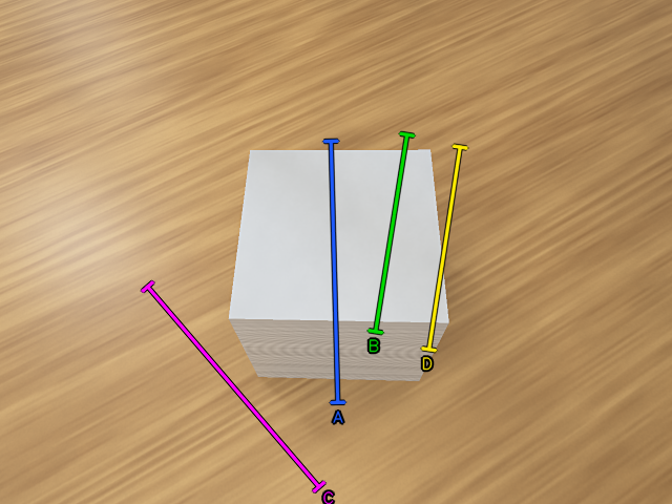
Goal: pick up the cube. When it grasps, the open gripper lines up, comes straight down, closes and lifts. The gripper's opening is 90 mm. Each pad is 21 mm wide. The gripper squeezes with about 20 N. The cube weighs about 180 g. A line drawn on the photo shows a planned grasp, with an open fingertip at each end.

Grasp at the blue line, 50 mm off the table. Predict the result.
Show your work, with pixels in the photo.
Open fingertips: [337, 402] and [330, 141]
Way in: clear.
The fingers overlap it by 9 mm from their tips.
Width at the pads: 58 mm
Once gripped, the pads press on it head-on.
Weight: about 180 g
Center of mass: [338, 271], 1 mm horizontally from the middle of where it's gripped
The pads can hold that.
Answer: It's held firmly, and lifts cleanly.
